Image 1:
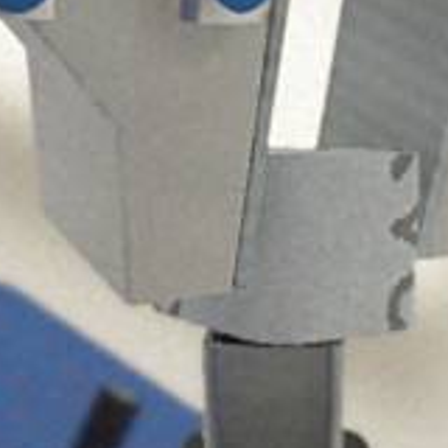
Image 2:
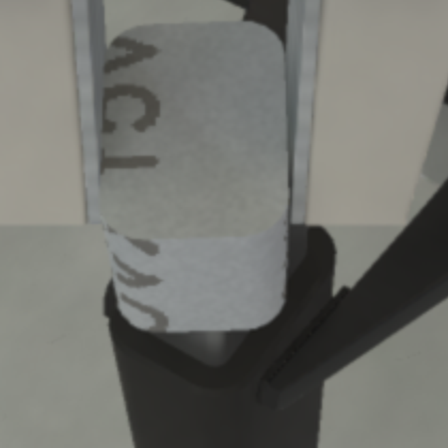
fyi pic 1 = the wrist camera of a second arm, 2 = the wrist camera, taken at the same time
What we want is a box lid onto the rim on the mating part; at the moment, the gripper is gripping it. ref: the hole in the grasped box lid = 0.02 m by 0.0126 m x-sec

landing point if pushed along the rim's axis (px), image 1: (277,319)
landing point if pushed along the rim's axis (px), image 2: (201,230)
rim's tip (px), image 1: (274,325)
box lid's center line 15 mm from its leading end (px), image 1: (277,149)
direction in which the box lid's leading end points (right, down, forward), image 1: [0.00, 0.96, 0.27]
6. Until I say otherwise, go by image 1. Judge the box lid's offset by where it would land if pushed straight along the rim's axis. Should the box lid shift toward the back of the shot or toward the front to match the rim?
Toward the front
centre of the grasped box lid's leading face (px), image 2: (201,230)
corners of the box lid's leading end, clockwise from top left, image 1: (136,307), (281,293), (434,328), (271,350)
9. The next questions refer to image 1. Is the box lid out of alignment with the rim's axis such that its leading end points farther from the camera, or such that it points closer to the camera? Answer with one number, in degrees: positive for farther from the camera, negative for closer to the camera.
0
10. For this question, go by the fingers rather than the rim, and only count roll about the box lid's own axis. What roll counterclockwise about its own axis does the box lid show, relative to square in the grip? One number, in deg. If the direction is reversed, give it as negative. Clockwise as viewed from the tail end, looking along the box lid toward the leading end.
0
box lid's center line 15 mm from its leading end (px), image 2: (193,126)
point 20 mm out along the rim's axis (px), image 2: (211,65)
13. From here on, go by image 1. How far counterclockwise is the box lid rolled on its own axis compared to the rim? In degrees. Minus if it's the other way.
+34
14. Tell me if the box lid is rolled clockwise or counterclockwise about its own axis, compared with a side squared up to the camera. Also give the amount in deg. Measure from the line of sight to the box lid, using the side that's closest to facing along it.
counterclockwise, 33°
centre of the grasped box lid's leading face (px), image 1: (277,317)
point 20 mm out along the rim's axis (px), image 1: (273,91)
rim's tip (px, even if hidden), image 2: (219,211)
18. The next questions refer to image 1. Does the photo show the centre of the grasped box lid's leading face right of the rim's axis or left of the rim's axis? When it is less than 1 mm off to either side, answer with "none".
none
